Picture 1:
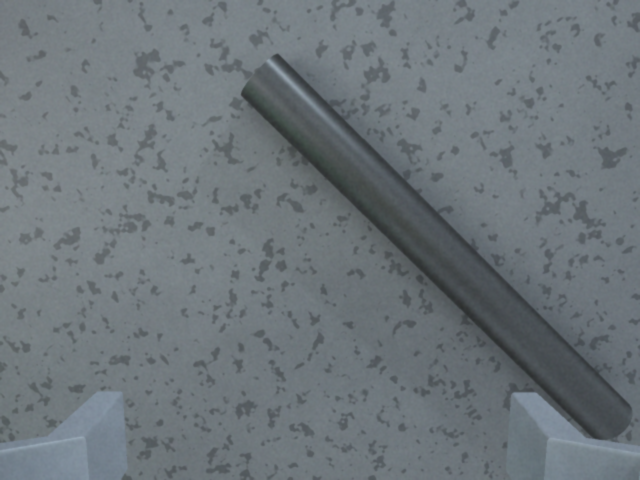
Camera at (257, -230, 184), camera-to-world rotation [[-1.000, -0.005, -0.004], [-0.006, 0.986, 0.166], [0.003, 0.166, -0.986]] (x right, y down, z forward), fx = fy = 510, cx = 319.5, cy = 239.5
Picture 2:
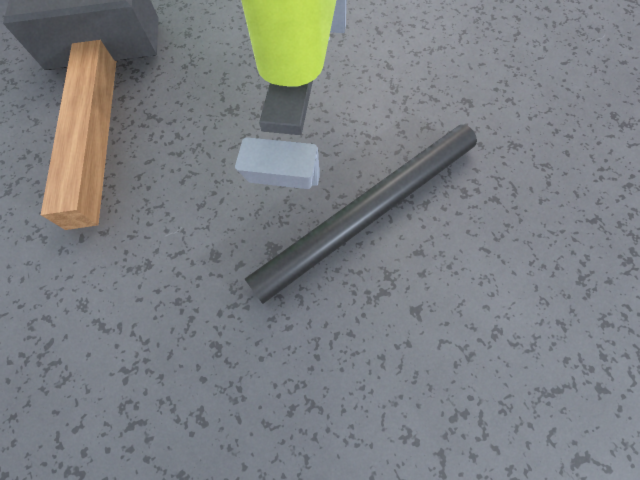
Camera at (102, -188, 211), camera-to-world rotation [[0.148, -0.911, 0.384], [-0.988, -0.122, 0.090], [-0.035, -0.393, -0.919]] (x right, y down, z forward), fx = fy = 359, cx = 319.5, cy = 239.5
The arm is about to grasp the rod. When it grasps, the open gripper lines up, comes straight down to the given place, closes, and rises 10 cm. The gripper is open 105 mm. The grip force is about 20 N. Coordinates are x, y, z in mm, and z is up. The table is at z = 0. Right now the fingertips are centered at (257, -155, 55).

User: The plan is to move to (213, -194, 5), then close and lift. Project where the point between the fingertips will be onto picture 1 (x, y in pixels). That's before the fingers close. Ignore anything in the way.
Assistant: (440, 257)

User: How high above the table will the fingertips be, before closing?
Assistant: 5 mm

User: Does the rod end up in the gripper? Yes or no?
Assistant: Yes

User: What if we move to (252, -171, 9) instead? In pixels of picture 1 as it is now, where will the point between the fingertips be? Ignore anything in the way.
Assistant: (331, 323)

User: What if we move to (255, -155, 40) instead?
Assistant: (321, 406)

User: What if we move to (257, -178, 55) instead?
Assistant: (317, 351)

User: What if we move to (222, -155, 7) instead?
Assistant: (410, 363)
